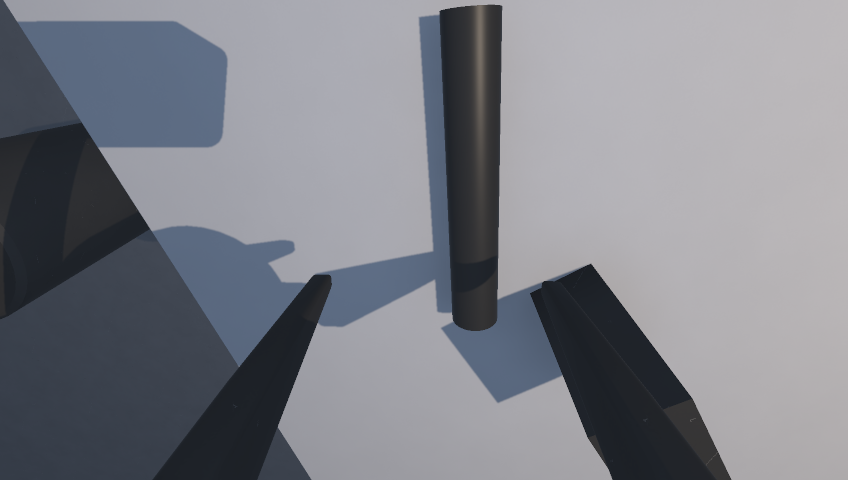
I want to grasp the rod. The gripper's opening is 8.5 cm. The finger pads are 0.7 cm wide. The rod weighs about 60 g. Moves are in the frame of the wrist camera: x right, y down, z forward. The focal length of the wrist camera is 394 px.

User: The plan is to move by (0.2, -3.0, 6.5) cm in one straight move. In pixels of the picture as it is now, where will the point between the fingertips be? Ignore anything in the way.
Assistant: (435, 217)

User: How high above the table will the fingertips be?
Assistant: -1.9 cm

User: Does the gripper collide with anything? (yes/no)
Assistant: yes
